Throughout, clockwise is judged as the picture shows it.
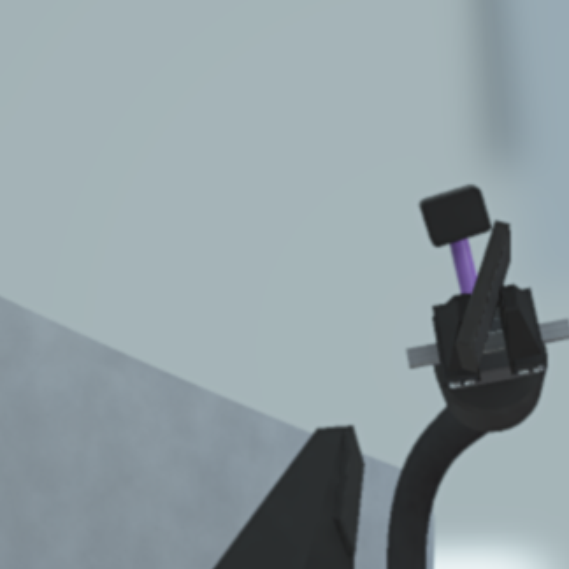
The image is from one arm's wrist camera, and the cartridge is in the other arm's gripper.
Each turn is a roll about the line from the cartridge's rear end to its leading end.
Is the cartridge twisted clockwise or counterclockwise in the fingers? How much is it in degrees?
clockwise, 27 degrees
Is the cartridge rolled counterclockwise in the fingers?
no
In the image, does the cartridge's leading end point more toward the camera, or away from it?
toward
